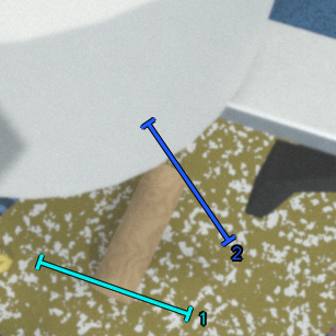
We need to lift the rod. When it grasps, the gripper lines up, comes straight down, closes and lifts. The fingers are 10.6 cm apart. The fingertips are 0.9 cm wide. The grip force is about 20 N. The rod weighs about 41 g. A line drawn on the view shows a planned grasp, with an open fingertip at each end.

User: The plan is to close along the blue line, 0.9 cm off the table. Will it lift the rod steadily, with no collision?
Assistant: No.
